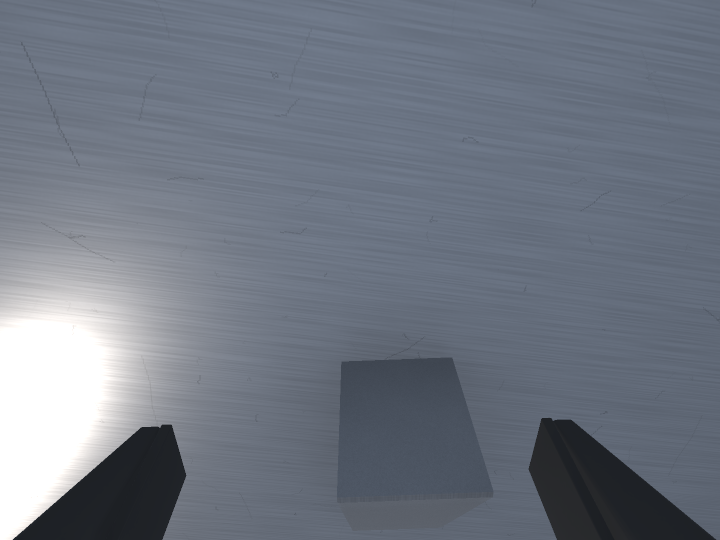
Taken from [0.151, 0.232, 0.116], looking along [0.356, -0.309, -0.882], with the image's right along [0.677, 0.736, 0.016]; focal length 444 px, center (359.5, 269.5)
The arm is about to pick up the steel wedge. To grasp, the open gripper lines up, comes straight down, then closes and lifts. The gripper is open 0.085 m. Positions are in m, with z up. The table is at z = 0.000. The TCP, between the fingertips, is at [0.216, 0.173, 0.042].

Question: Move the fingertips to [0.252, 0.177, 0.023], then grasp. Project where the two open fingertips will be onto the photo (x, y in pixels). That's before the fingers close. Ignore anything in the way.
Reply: [309, 450] and [587, 445]

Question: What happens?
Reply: It's held firmly, and lifts cleanly.

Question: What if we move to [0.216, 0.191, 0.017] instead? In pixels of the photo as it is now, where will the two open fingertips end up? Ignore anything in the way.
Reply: [249, 344] and [554, 339]

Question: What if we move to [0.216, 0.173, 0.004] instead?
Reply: [221, 349] and [490, 345]
